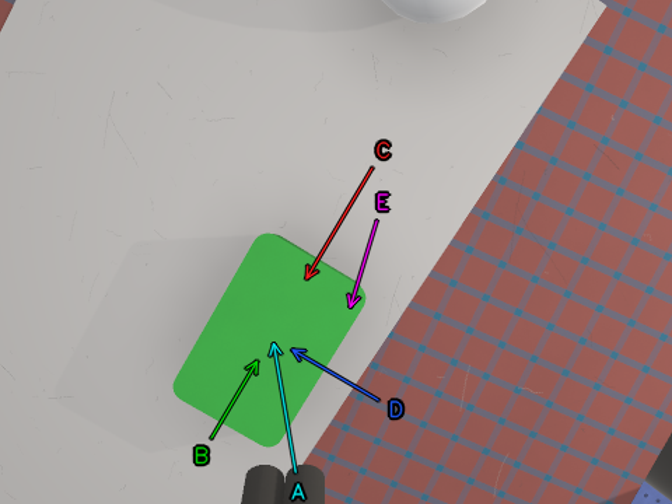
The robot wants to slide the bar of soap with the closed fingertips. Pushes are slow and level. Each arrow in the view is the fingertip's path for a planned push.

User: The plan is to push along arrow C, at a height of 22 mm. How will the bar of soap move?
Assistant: It slides along with almost no turn.
